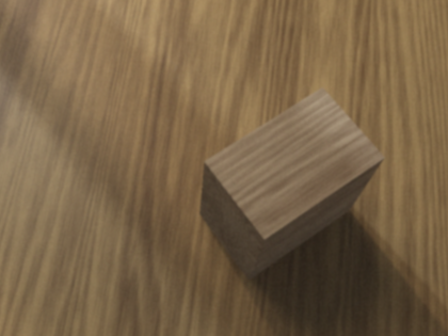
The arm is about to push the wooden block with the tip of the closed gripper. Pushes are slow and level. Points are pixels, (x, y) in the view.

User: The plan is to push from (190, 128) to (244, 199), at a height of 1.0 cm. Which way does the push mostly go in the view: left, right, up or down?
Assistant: down

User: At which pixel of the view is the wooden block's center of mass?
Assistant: (284, 188)

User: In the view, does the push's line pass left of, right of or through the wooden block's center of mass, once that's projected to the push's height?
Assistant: Left of it

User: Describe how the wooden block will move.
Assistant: It slides, and turns counterclockwise by about 45° (seen from above).
